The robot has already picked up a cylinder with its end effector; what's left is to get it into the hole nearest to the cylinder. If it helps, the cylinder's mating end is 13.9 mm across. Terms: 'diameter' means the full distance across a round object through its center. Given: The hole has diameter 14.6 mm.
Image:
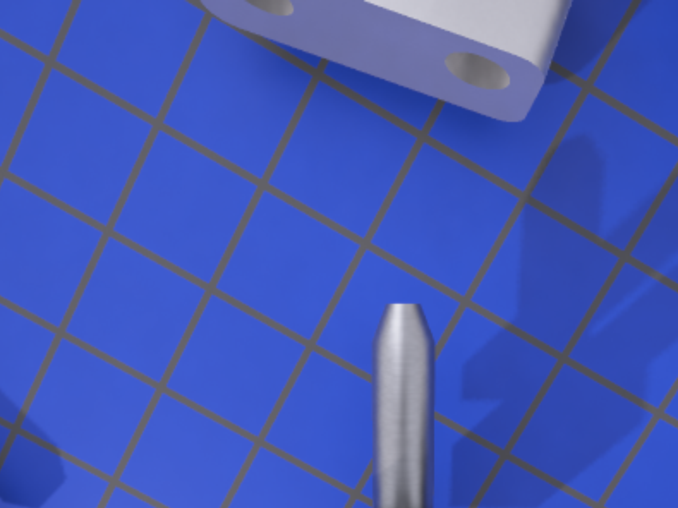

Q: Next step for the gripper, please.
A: Tilt the cylinder's back end 19° left, pivoting on its tip. Shift the cylinder 0.5 mm left and 5.7 mm to the far side. Then guide it straight in.
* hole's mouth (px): [477, 71]
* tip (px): [403, 303]
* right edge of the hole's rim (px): [509, 83]
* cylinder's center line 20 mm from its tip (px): [403, 395]
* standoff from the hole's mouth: 50.9 mm
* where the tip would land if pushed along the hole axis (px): [483, 60]
